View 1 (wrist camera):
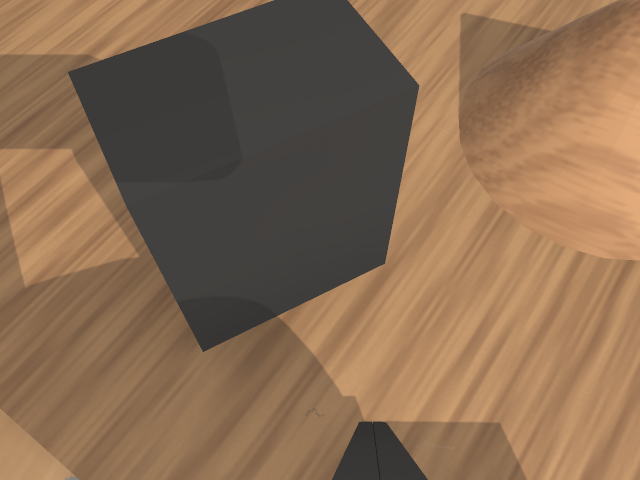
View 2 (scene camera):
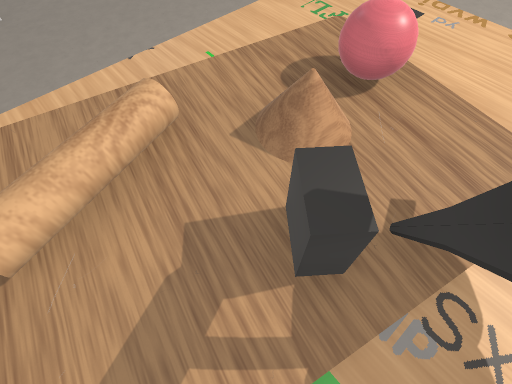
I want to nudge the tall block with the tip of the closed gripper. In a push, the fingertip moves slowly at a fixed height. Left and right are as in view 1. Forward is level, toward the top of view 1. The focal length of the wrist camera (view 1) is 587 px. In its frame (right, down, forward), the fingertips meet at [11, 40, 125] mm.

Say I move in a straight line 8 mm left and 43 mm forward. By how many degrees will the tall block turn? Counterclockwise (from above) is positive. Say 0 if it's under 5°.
13
